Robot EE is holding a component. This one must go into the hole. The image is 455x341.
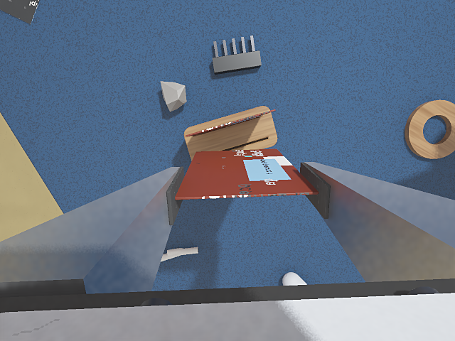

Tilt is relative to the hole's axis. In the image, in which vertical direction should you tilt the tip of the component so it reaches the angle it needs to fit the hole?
Down
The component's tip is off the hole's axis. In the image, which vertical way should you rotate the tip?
Down
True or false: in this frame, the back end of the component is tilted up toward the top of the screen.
False
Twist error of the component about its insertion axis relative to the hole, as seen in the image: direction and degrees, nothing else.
clockwise 14.0°
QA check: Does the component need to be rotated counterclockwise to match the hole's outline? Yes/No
Yes
